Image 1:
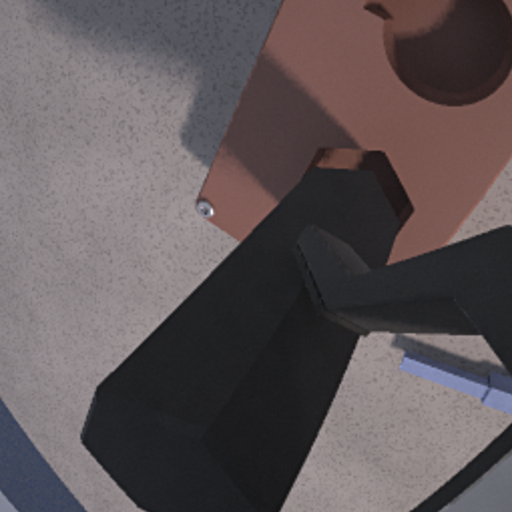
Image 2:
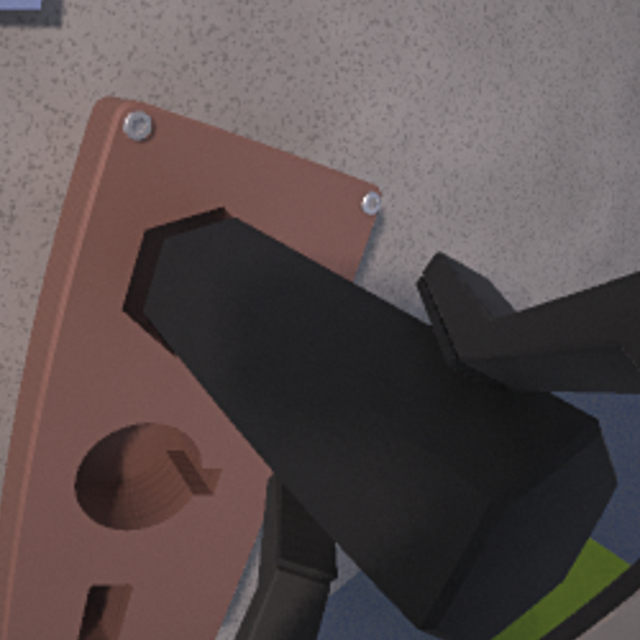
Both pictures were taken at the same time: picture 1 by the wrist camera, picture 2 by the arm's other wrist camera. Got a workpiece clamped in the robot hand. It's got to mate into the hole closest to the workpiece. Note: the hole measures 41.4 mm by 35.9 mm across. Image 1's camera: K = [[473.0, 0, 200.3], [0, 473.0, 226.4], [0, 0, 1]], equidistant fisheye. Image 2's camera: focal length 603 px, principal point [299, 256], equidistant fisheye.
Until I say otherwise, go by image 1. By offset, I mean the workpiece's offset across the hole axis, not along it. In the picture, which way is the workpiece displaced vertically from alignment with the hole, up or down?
Down
